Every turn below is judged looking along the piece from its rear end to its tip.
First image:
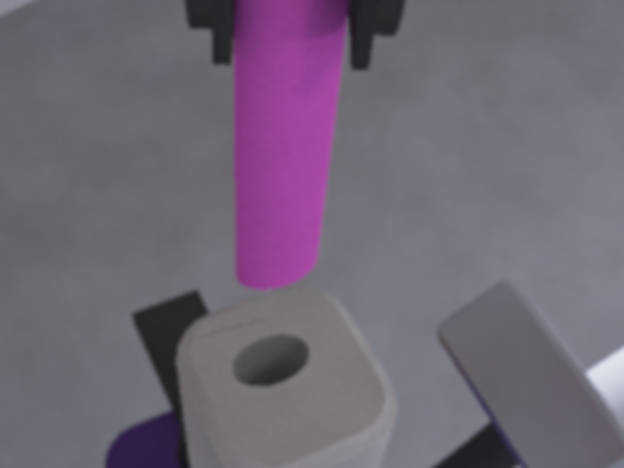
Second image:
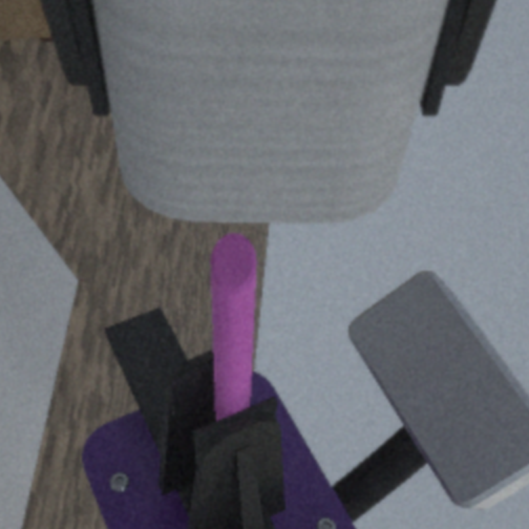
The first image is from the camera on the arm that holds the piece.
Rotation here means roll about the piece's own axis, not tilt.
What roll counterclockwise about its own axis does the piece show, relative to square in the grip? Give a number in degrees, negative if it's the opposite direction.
+27
